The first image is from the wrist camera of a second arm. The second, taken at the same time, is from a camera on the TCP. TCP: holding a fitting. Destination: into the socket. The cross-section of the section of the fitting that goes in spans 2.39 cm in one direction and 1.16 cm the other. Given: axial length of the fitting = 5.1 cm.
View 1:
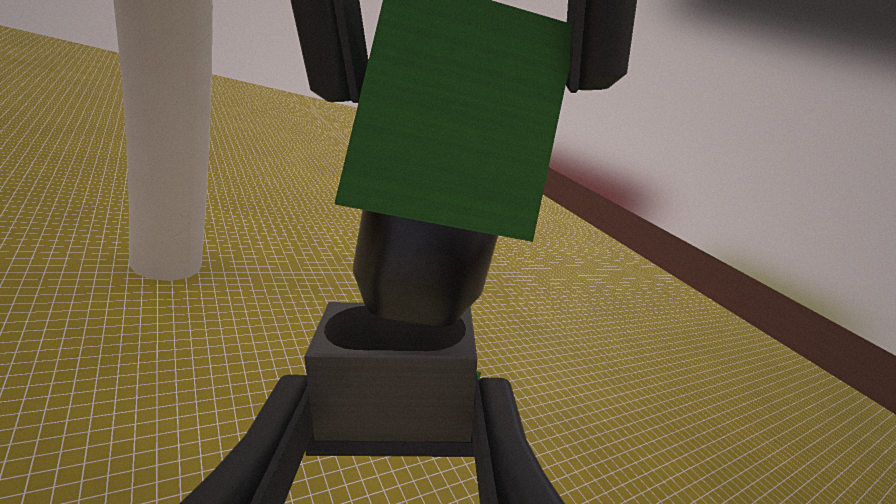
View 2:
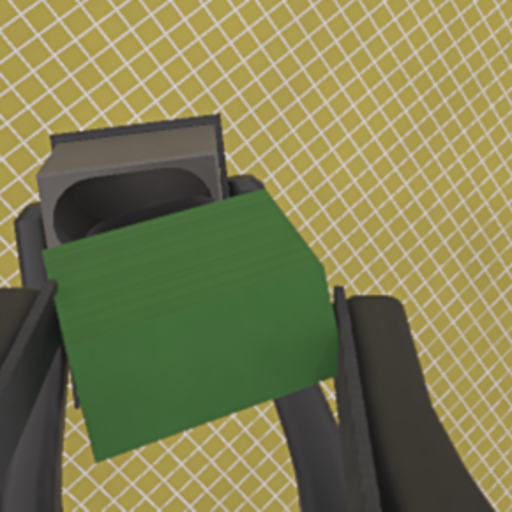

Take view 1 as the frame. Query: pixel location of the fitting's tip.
(411, 311)
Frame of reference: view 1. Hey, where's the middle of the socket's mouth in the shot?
(395, 326)
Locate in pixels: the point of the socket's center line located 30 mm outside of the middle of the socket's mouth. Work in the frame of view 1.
(393, 174)
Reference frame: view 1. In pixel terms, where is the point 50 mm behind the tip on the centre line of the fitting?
(477, 16)
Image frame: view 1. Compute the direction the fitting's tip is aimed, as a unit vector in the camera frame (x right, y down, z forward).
[-0.22, 0.92, 0.32]
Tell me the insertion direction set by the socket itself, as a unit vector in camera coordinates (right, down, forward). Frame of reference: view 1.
[-0.04, 0.91, 0.41]
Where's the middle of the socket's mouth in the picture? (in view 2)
(134, 214)
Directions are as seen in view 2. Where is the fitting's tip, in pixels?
(152, 231)
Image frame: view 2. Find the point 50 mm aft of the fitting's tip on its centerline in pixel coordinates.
(211, 355)
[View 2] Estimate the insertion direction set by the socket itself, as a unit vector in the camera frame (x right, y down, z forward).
[-0.13, -0.16, 0.98]
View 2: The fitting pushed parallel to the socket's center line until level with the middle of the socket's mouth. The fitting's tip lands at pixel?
(154, 221)
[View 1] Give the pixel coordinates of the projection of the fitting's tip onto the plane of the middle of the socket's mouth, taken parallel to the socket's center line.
(411, 332)
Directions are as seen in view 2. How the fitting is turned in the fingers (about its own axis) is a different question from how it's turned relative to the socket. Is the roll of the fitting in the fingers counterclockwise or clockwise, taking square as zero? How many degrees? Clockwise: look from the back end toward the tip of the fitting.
counterclockwise, 14°
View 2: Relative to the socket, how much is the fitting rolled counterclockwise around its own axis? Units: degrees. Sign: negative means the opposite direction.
5
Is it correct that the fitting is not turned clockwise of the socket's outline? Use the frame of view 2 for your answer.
Yes
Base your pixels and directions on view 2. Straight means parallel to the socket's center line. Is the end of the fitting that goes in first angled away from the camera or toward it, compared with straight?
away
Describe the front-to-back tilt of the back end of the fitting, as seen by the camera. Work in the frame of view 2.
Leaning toward the camera
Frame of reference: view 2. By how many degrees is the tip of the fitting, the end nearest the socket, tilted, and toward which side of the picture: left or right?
9° to the left
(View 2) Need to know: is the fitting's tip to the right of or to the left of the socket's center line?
right
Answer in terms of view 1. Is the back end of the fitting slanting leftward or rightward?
It slants rightward.
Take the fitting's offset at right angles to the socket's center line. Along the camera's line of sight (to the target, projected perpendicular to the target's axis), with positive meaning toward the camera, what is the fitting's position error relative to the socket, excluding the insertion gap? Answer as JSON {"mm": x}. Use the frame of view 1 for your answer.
{"mm": 2.0}
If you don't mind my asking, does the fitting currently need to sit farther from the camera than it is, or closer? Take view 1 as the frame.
farther
